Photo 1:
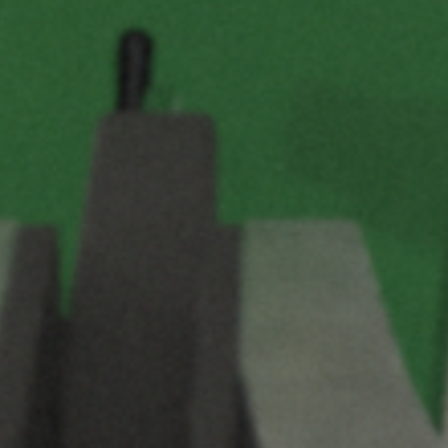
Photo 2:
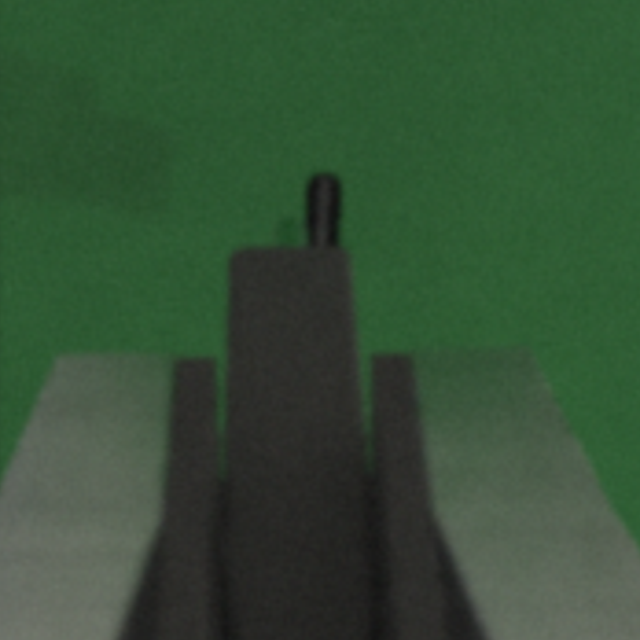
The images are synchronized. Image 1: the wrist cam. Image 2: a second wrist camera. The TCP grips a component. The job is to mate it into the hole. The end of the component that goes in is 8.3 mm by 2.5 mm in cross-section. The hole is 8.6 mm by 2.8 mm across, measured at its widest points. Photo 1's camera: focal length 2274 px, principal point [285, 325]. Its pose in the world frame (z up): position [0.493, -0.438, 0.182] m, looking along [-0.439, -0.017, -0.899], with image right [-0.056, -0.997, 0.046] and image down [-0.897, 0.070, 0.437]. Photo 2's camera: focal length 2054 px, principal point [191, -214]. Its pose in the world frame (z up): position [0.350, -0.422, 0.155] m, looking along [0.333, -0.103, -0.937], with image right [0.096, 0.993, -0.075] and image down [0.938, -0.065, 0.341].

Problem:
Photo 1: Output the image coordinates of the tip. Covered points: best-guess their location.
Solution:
[163, 134]

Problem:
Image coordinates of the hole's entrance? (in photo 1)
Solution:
[134, 82]

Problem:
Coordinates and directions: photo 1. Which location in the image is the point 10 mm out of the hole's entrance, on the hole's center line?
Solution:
[132, 129]

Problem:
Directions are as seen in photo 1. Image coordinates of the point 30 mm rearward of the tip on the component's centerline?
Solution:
[141, 355]

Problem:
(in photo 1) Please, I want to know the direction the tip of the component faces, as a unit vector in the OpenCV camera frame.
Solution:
[0.00, -0.53, 0.85]

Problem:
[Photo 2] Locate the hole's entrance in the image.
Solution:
[322, 221]

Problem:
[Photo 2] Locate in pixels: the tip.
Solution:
[290, 268]

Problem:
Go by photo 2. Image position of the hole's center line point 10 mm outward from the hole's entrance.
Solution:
[320, 296]

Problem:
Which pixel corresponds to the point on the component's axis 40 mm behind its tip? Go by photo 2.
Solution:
[300, 620]

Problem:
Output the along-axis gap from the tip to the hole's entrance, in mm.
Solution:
8.1 mm

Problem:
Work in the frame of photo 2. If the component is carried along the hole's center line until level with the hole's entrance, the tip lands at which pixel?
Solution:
[293, 208]

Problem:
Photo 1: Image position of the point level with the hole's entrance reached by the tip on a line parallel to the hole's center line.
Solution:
[163, 95]

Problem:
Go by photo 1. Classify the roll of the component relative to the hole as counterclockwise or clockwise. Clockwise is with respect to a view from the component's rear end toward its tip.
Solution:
counterclockwise

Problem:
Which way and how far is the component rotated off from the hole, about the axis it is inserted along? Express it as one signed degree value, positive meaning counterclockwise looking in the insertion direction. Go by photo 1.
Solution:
+4°

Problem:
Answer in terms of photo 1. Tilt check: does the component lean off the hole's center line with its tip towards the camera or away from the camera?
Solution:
towards

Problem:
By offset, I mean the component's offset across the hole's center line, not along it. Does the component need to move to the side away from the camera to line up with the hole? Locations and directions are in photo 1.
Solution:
No

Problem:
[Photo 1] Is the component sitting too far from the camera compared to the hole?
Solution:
Yes

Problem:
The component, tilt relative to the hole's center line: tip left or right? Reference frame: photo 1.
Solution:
right

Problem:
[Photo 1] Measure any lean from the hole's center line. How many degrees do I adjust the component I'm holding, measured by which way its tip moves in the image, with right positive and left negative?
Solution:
-2°

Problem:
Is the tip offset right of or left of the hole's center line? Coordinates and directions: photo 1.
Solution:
right
